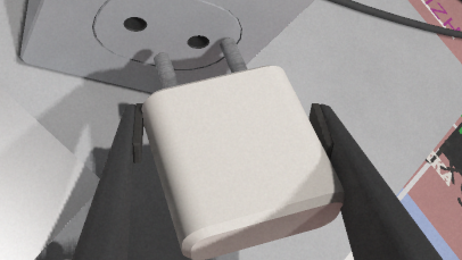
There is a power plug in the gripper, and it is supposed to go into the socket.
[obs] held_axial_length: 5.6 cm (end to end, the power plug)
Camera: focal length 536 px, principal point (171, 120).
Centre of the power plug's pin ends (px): (194, 49)
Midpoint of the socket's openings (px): (167, 33)
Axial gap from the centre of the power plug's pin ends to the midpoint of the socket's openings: 3.2 mm
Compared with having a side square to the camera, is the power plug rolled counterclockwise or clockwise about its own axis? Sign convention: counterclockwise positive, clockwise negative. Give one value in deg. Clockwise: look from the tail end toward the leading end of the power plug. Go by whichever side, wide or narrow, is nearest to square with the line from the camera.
-15
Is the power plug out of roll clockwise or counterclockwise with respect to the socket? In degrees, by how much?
25° counterclockwise
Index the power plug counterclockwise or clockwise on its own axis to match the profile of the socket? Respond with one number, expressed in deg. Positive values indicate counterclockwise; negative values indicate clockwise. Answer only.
-25
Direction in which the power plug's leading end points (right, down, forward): [-0.27, -0.80, 0.53]
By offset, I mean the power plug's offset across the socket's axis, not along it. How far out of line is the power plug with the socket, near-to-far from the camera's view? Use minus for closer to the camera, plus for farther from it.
+3.1 mm
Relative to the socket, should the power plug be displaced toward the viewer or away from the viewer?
Toward the viewer
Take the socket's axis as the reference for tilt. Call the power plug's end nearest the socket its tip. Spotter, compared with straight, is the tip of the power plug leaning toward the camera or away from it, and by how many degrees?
Away from the camera, 5°
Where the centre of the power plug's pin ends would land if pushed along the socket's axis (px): (193, 39)
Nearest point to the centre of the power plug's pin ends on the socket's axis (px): (167, 42)
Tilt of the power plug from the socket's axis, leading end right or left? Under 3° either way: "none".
Left
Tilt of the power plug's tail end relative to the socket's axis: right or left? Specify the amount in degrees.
16° right
